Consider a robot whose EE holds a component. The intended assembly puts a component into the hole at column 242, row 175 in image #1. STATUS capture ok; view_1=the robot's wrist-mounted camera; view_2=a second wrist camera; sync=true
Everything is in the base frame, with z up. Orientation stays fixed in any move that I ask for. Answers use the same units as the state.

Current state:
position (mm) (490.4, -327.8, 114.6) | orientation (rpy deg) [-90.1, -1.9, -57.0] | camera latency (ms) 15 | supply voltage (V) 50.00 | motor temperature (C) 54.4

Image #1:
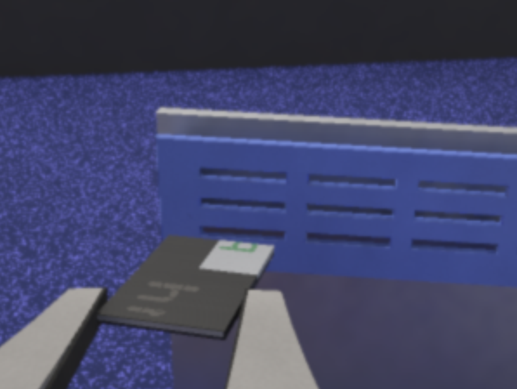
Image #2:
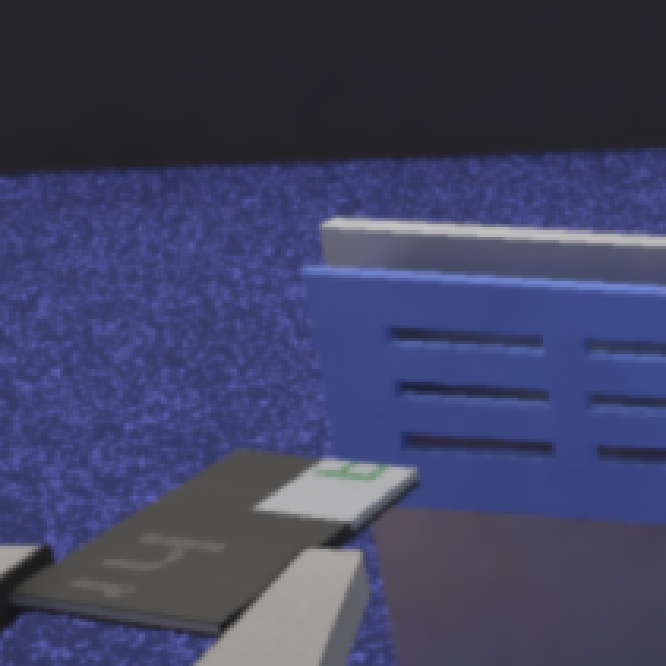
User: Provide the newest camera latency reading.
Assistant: 15 ms
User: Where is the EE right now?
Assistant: (490.4, -327.8, 114.6)
